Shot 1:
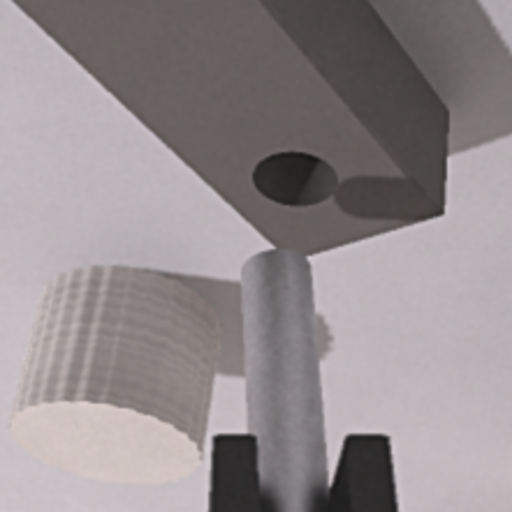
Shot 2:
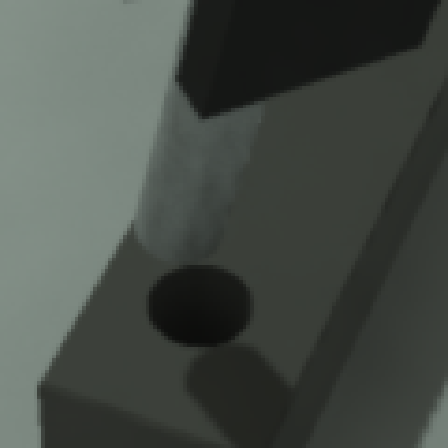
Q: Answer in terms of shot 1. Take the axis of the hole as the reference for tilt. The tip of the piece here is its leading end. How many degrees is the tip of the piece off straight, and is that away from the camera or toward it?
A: 4.8°, away from the camera
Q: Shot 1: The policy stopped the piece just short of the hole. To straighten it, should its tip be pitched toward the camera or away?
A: Its tip should be pitched toward the camera.
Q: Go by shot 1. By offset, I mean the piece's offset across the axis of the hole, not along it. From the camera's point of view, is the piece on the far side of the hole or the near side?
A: The far side
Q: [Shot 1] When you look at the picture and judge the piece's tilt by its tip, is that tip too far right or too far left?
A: The tip is too far left.
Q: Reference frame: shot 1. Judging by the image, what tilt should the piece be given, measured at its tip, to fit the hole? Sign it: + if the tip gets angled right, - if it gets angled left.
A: 8.6°
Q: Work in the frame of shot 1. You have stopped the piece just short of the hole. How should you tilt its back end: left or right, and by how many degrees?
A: Left, 8.6°
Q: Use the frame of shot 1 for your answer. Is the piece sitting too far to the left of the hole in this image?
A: Yes
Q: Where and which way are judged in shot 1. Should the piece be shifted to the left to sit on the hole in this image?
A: No
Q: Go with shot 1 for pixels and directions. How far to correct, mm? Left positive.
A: -0.9 mm
